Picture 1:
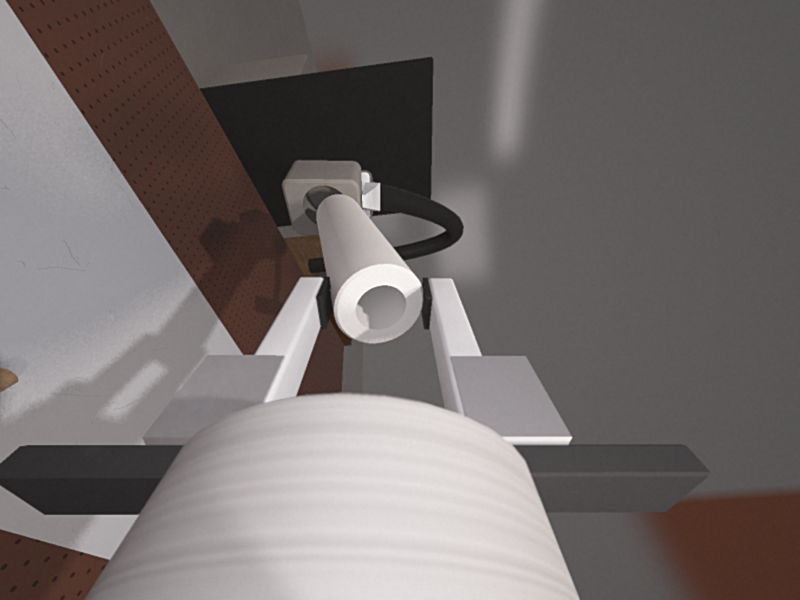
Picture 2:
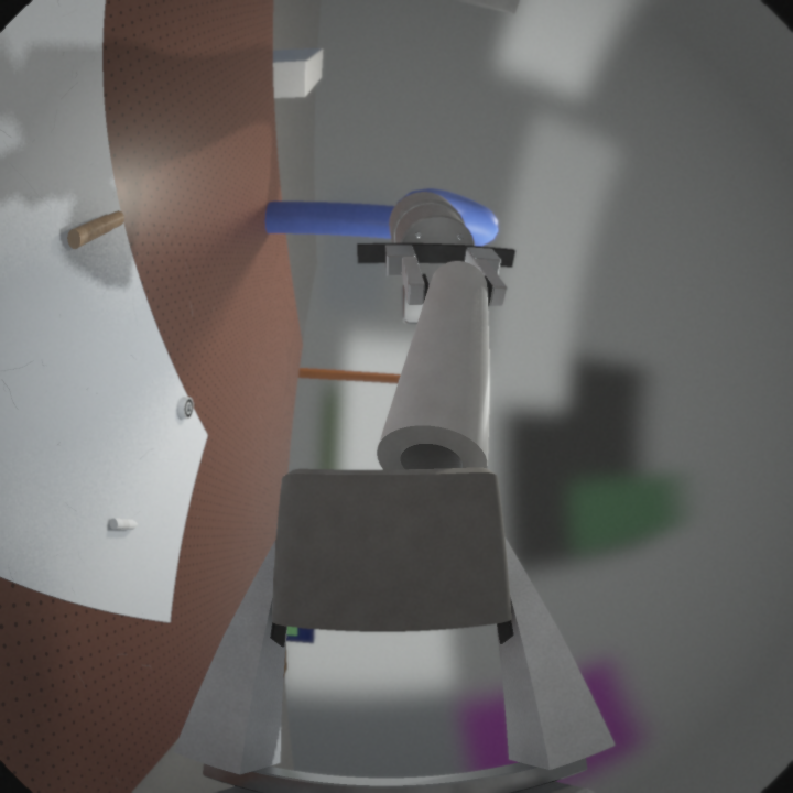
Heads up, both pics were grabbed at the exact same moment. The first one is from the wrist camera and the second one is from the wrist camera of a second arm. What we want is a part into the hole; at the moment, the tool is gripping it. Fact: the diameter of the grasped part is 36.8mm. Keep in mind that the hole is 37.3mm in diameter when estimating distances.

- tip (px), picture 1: [340, 218]
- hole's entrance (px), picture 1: [326, 207]
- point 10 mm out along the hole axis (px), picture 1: [324, 214]
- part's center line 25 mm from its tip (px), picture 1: [344, 226]
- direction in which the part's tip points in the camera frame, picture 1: [-0.28, -0.49, 0.82]
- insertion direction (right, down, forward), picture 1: [-0.05, -0.71, 0.70]
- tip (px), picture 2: [431, 463]
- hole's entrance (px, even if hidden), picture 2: [396, 494]
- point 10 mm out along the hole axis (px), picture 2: [396, 466]
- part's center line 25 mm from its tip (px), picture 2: [440, 410]
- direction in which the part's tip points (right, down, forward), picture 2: [-0.21, 0.67, -0.71]
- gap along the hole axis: 9 mm
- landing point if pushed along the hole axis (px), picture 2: [432, 490]
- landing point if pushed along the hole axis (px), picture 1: [341, 212]
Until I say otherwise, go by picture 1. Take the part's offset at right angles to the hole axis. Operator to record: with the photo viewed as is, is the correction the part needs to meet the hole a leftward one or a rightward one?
Leftward
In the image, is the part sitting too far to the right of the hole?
Yes
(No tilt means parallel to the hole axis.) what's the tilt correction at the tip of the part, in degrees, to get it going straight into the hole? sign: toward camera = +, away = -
+18°
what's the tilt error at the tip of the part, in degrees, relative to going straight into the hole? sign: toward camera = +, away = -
-18°
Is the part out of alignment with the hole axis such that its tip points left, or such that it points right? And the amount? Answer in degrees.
8 degrees left
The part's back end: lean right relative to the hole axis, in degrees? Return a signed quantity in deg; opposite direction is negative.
8
